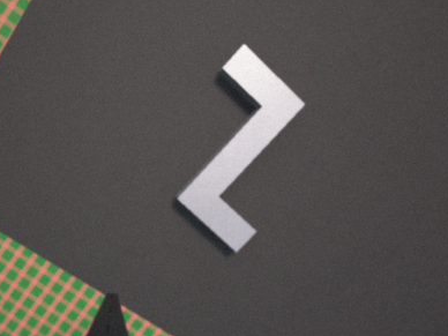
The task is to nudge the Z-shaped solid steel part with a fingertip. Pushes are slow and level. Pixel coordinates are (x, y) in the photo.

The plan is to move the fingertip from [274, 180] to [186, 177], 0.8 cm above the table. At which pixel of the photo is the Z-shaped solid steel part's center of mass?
[237, 151]

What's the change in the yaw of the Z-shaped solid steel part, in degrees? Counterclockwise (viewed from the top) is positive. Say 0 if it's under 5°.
-20
